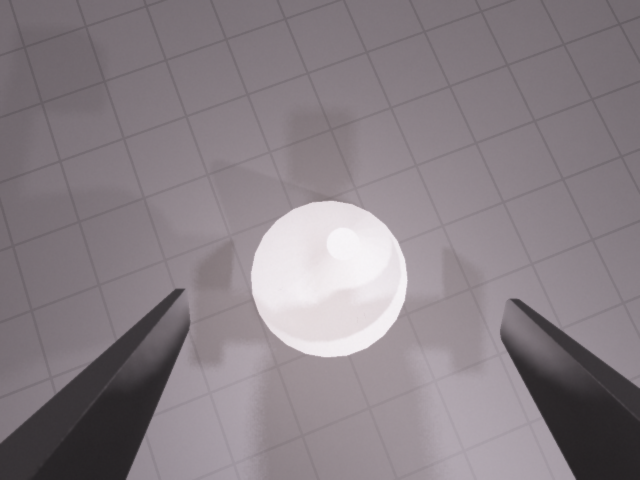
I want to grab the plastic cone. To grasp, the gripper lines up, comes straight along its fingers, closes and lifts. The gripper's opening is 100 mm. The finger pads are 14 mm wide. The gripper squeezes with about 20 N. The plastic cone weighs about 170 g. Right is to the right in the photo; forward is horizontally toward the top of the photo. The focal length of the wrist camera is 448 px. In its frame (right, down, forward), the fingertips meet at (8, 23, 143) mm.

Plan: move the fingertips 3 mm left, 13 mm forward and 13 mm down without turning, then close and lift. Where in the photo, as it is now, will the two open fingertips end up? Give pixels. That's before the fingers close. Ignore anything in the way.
(191, 270) and (475, 279)

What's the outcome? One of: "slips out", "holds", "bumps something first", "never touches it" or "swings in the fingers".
holds
